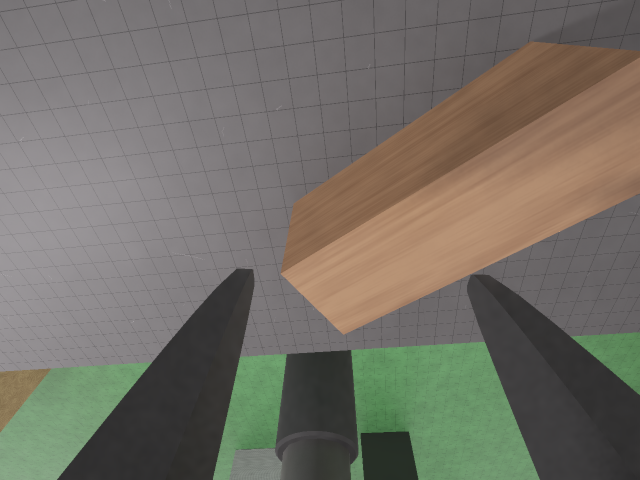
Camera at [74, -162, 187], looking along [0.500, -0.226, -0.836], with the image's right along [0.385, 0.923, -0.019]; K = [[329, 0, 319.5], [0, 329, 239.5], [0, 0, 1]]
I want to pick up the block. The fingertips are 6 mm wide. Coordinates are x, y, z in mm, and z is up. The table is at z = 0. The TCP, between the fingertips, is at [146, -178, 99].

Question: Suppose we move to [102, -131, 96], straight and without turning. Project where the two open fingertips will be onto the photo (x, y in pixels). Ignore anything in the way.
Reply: [333, 86] and [625, 92]

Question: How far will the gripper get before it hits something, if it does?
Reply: All the way

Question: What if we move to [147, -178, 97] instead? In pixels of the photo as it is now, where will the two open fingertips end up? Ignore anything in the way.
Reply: [256, 272] and [466, 277]

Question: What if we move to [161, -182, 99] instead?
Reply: [264, 306] and [464, 311]

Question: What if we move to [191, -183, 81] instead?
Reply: [299, 322] and [459, 327]

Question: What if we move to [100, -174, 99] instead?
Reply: [183, 146] and [456, 152]

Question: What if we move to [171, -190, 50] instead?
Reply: [274, 255] and [418, 258]

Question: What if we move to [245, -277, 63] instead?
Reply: [204, 392] and [317, 395]

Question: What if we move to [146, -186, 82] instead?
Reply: [245, 252] and [433, 257]

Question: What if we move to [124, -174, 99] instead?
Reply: [230, 217] and [471, 223]
